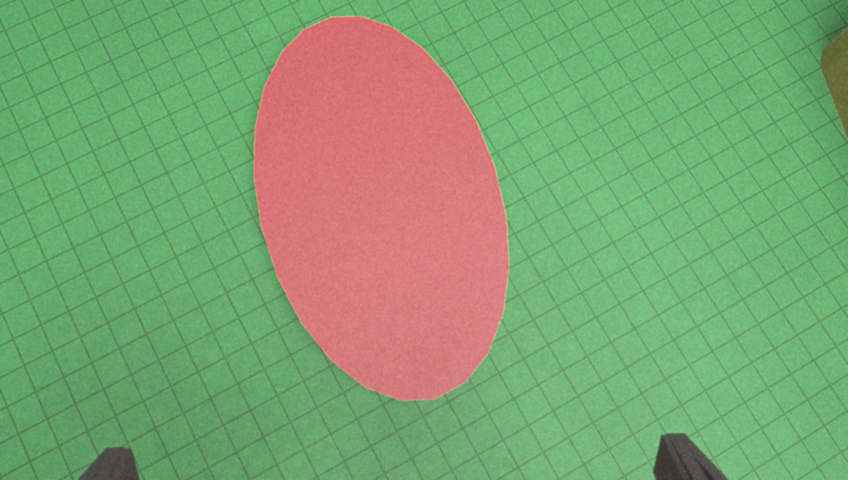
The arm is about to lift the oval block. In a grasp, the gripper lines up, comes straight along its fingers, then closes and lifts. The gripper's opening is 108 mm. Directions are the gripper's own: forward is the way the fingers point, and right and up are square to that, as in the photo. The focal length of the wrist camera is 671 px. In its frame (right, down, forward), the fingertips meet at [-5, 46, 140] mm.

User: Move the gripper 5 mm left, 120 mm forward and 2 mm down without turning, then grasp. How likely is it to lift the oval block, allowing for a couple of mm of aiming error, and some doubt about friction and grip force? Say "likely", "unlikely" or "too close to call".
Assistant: likely

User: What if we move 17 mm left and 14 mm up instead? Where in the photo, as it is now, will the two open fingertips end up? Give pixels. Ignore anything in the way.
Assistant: [35, 417] and [584, 404]

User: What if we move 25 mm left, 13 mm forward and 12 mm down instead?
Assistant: [54, 466] and [523, 454]

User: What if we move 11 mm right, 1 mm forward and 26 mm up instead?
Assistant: [169, 361] and [729, 350]
